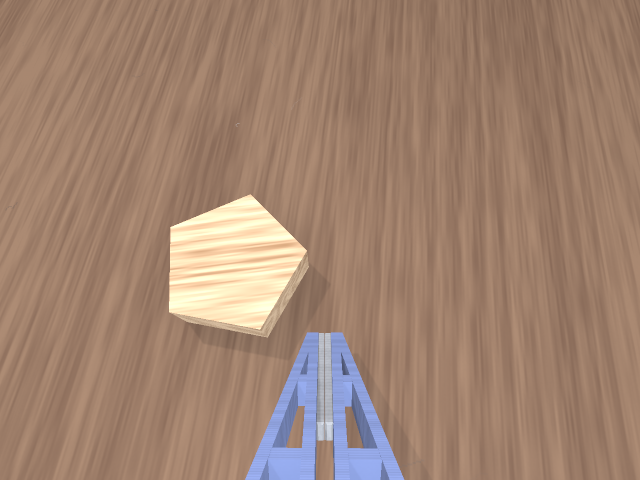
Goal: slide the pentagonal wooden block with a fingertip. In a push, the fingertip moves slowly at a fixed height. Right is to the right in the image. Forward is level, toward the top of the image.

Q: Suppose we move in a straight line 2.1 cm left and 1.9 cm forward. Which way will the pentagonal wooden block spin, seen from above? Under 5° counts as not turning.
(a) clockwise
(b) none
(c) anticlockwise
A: b
